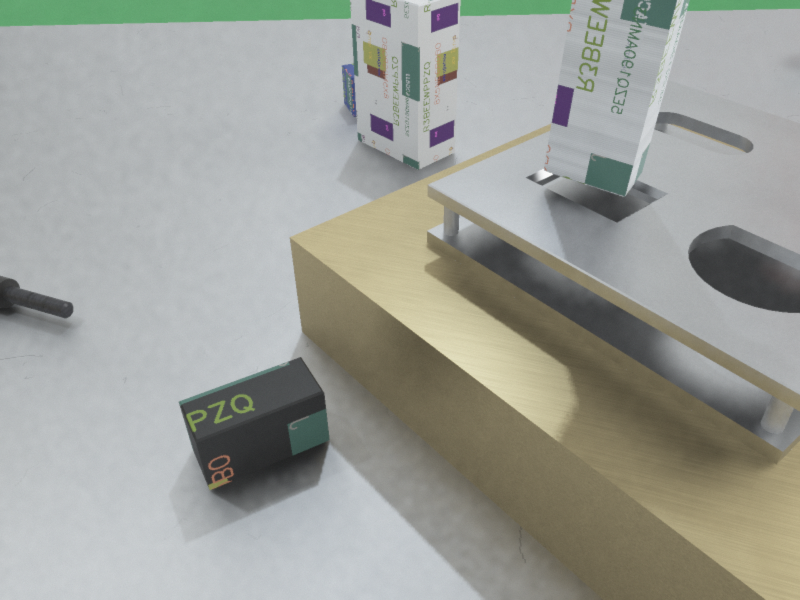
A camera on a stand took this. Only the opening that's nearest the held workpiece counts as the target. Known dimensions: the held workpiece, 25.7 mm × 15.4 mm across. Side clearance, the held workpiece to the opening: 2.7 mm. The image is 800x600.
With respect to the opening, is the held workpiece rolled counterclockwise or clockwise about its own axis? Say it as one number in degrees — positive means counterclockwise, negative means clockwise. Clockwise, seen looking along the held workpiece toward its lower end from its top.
+18

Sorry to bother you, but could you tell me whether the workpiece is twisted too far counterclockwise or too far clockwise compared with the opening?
Counterclockwise

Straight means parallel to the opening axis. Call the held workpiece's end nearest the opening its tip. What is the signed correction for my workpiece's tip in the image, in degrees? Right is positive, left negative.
2°

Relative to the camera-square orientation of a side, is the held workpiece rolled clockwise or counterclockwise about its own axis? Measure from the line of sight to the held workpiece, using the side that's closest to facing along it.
clockwise

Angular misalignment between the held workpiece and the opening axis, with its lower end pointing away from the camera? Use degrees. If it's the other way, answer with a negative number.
+3

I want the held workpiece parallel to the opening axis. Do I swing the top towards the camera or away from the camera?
away
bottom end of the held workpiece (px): [592, 173]
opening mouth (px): [595, 185]
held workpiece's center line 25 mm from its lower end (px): [609, 97]
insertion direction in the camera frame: [0.01, 0.78, 0.62]
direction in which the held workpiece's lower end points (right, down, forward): [-0.01, 0.74, 0.68]
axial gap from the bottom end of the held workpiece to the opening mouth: 4.1 mm
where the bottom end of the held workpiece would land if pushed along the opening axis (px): [590, 185]
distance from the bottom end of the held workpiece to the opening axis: 1.5 mm
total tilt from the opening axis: 4°
